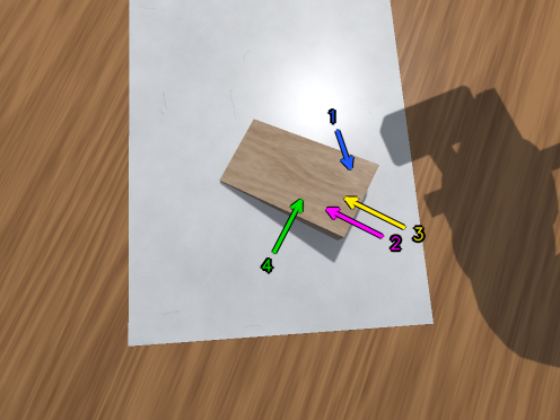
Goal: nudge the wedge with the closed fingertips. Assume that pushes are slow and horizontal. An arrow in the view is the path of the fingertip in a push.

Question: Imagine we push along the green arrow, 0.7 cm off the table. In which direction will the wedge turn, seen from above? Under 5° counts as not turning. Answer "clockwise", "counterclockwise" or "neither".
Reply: neither
